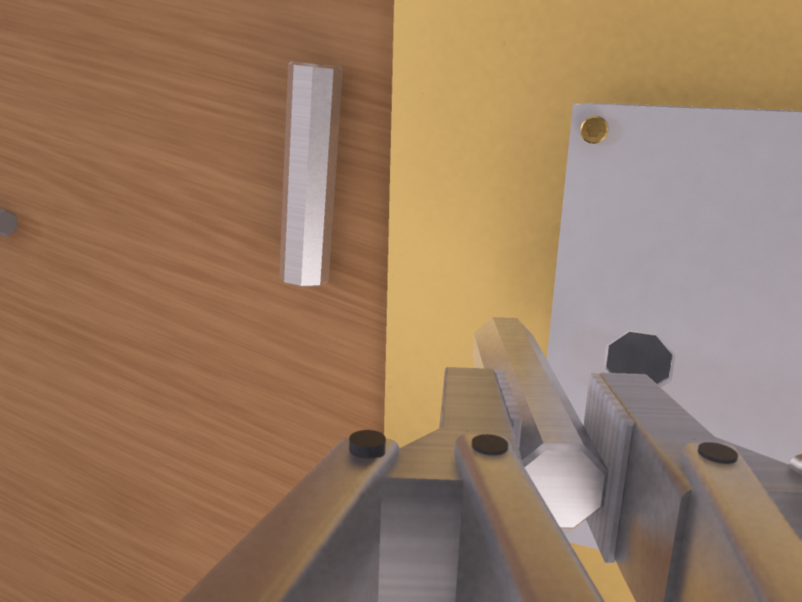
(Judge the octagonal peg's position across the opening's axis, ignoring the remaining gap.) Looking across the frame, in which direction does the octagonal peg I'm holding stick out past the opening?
To the left.
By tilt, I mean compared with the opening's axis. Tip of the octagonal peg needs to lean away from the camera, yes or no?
No
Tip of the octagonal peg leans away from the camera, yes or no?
Yes
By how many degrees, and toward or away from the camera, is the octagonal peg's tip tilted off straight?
7 degrees, away from the camera.
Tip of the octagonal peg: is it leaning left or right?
Left.
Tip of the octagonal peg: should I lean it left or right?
Right.
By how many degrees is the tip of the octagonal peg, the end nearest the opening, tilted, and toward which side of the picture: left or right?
19° to the left
